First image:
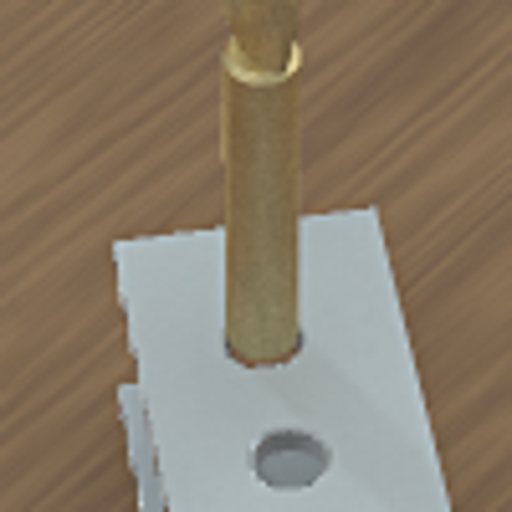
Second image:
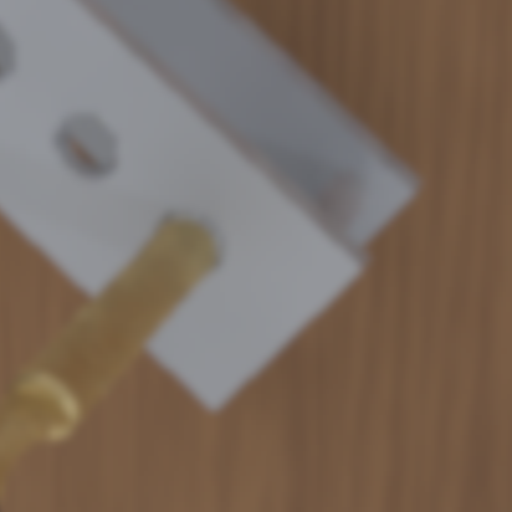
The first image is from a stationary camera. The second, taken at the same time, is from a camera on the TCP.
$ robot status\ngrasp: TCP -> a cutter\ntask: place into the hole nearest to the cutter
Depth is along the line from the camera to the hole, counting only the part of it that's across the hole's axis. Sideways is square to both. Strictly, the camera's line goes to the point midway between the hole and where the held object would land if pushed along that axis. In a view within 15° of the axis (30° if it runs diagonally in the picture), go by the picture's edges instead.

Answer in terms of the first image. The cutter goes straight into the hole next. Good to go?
Yes. It's lined up and straight, so slide it straight in.
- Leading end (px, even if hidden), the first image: (262, 336)
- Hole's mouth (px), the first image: (262, 338)
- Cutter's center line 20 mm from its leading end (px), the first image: (261, 189)
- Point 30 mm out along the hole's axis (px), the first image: (262, 113)
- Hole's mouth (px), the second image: (188, 243)
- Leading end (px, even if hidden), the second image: (189, 244)
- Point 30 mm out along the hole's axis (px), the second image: (71, 370)
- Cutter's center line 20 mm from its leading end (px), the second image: (114, 326)
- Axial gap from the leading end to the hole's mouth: 0.2 mm
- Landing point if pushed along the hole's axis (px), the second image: (189, 244)
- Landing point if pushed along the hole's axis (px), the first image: (262, 337)
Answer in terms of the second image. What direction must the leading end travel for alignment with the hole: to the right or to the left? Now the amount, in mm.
0.1 mm left
